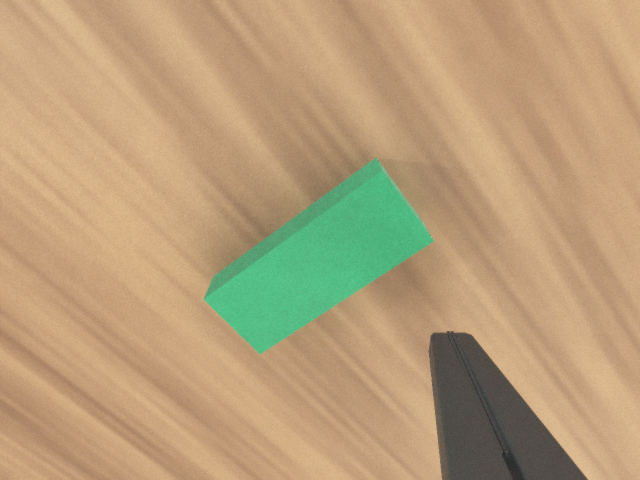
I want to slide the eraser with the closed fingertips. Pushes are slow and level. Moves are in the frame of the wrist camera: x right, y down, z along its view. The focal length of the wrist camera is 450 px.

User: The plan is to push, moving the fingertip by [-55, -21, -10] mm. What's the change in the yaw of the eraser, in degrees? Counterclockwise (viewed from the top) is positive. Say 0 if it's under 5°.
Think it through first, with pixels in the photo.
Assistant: The push goes from [448, 339] to [233, 260].
In the photo, it goes mostly left.
The center of mass is at [315, 260].
The push's line passes below the center of mass.
Pushing left, below the center of mass, turns it clockwise.
Answer: -43

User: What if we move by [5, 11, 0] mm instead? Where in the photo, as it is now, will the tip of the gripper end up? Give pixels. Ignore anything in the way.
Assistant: [468, 380]
